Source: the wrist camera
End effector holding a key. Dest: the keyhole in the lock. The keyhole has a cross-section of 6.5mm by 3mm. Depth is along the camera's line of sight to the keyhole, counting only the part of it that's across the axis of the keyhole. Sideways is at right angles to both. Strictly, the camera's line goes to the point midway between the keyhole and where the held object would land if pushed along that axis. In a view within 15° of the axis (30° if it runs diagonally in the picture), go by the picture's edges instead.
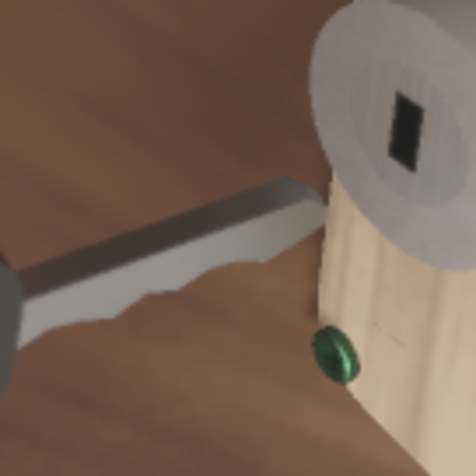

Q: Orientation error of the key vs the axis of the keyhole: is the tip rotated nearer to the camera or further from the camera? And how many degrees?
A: 0 degrees
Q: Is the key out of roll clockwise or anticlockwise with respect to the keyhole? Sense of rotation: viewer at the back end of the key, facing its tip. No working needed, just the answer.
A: clockwise
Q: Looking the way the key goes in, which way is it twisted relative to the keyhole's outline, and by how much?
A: Clockwise, 9°
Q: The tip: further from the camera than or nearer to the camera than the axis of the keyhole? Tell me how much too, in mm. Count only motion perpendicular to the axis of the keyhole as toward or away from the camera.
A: further, 6.7 mm
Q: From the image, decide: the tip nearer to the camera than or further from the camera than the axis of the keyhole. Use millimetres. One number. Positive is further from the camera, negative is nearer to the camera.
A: +6.7
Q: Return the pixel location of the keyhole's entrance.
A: (406, 132)
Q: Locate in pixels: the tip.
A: (316, 204)
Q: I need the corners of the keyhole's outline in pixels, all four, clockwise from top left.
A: (396, 89), (425, 108), (415, 175), (387, 155)
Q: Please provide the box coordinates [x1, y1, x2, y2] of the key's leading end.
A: [303, 185, 330, 223]
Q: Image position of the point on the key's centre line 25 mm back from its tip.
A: (65, 296)
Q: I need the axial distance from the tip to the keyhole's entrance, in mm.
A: 6.4 mm
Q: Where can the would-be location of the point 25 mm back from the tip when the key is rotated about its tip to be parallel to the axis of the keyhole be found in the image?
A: (65, 295)
